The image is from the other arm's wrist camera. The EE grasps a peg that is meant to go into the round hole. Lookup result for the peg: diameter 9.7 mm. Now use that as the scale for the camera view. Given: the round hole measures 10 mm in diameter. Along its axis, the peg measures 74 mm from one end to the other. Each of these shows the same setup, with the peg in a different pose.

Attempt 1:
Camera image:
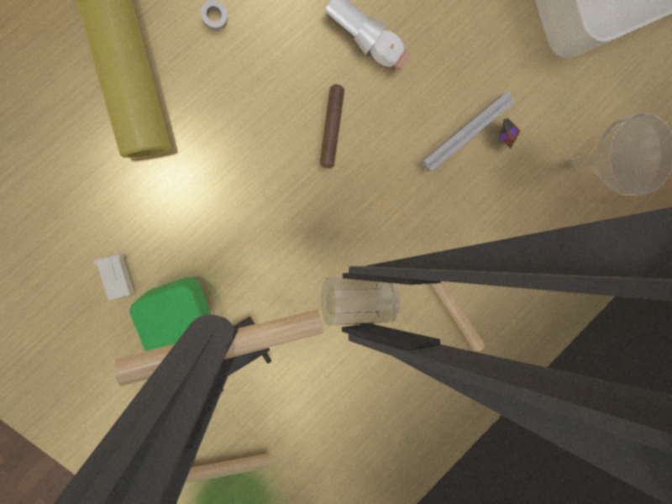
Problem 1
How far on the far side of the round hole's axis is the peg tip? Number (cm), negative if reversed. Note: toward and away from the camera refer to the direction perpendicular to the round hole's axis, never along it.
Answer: -0.55
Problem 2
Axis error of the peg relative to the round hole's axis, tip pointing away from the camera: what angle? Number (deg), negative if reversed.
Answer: -7.8
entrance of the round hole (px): (327, 301)
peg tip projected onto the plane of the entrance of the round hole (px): (332, 320)

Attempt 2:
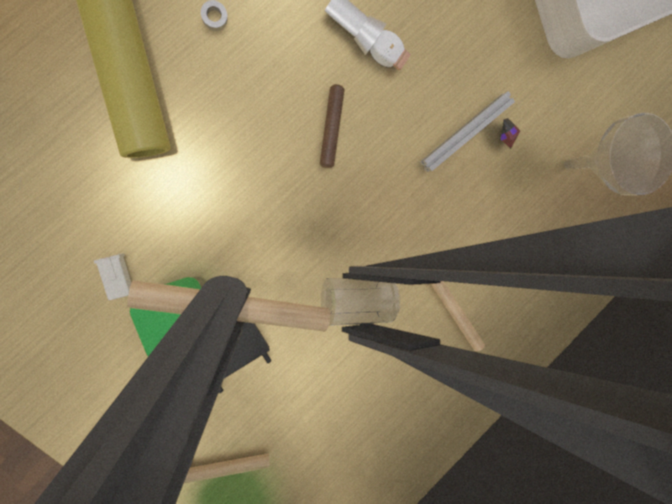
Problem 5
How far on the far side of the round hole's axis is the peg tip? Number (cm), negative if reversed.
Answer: 0.00
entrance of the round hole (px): (327, 301)
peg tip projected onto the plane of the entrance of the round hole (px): (328, 319)

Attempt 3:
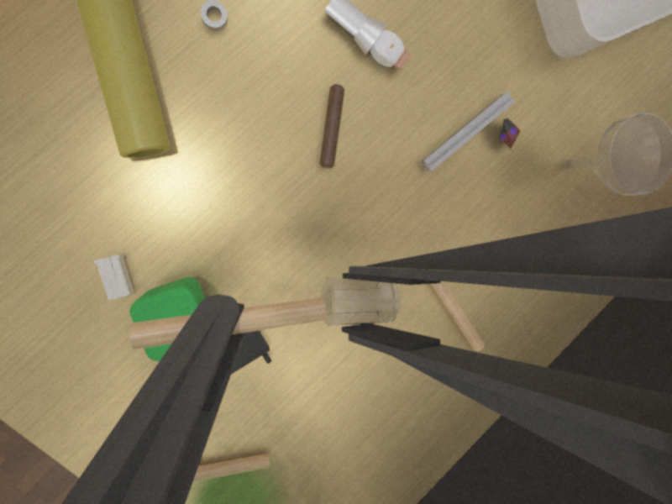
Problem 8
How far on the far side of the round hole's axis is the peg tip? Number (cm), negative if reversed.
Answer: 0.35
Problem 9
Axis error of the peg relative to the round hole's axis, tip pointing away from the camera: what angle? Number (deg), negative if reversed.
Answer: -6.1
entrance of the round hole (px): (327, 301)
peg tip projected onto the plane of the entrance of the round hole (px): (325, 308)

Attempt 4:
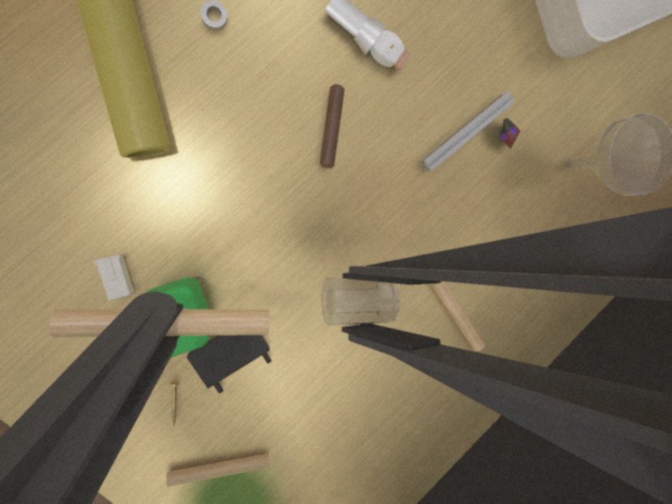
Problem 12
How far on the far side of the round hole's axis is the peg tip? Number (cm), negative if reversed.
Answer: 0.26
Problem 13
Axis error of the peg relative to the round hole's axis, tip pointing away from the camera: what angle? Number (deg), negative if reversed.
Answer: -2.8
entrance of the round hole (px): (327, 301)
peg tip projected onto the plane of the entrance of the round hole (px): (326, 319)

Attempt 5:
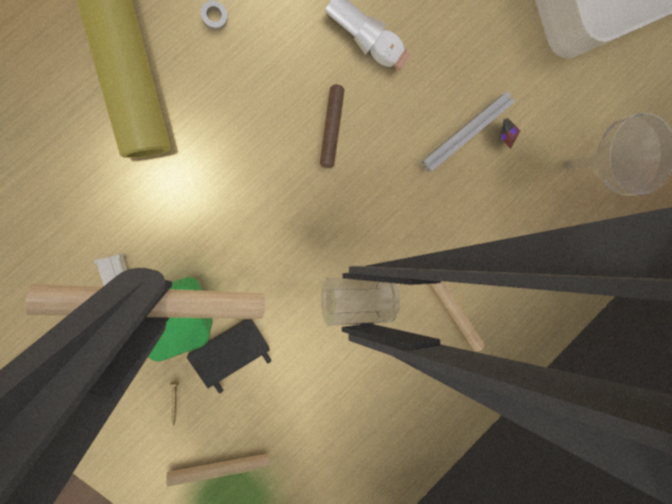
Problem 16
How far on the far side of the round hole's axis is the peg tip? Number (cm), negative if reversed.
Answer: -0.33
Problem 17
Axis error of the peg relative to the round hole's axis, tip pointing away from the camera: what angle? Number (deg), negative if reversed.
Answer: 3.8
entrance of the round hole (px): (327, 301)
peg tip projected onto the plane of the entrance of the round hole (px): (330, 303)

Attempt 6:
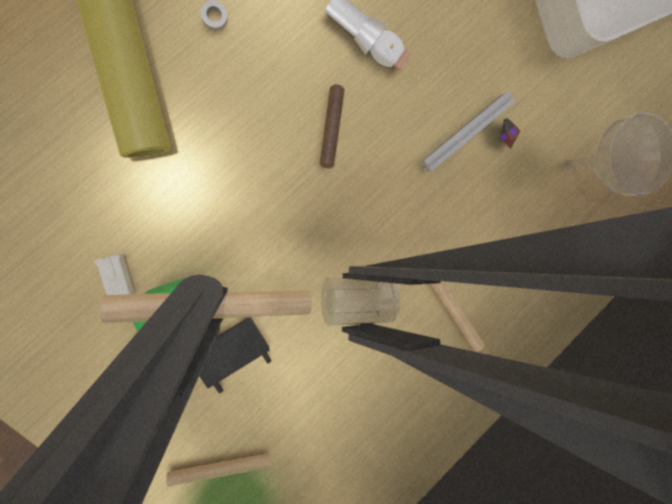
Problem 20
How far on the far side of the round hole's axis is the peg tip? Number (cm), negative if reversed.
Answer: 0.00
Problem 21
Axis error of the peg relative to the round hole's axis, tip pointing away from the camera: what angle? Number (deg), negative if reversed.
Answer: 0.0
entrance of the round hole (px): (327, 301)
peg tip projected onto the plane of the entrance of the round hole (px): (327, 301)

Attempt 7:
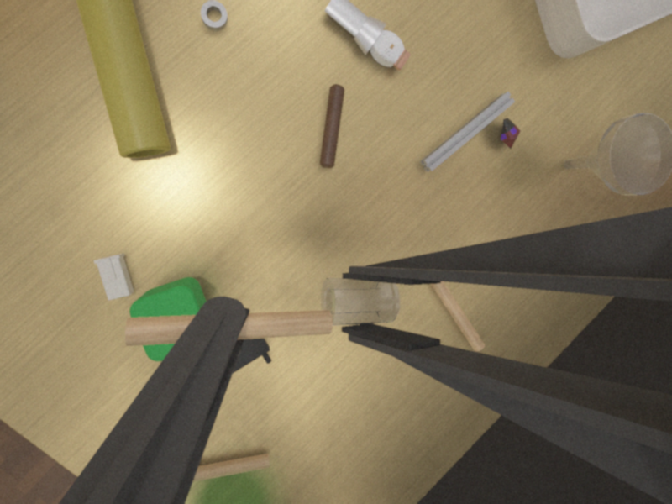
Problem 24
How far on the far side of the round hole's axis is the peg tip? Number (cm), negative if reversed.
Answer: -0.13
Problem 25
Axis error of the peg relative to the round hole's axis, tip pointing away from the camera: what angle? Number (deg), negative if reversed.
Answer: 0.0
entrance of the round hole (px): (327, 301)
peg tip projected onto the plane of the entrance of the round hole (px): (329, 321)

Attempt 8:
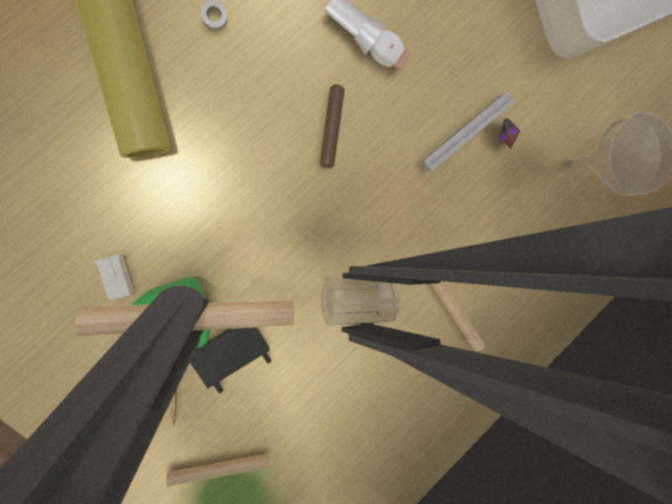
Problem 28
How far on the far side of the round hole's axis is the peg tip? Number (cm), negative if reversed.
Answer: -0.03
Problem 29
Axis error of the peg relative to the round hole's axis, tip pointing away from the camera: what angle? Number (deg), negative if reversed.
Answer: 0.0
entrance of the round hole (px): (327, 301)
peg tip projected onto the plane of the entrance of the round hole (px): (328, 311)
